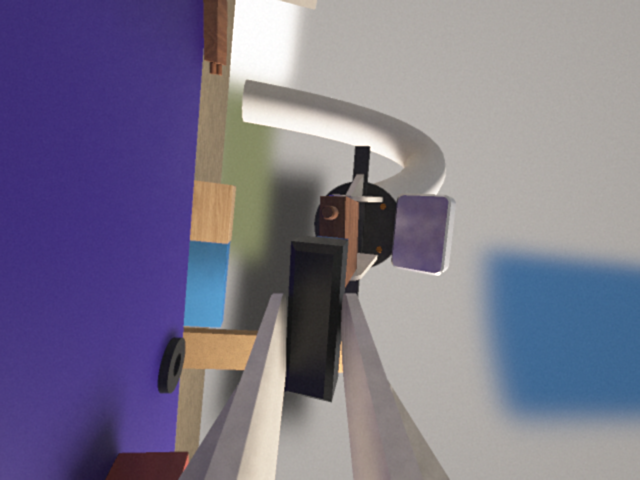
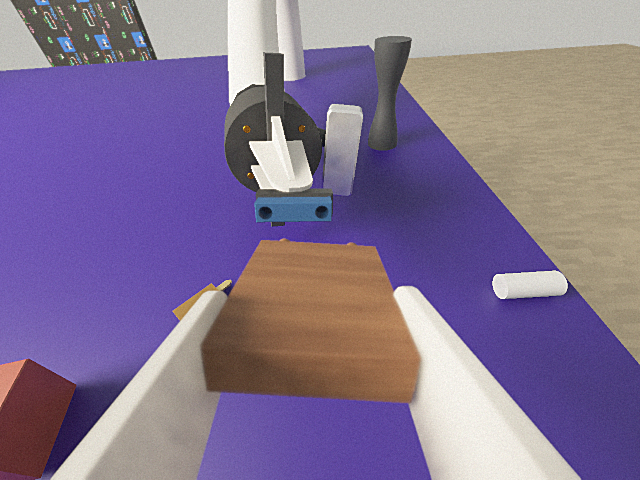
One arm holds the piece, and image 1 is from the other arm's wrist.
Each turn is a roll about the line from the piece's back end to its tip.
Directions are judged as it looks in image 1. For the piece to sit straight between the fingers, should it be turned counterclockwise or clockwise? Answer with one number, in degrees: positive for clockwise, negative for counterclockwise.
3
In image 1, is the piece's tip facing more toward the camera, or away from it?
Toward
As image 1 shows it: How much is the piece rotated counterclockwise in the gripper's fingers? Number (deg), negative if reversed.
3
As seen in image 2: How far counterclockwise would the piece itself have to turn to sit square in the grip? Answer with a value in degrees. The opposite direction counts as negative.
3
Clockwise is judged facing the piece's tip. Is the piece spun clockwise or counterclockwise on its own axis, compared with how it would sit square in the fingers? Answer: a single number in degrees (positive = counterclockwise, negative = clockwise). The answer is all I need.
3
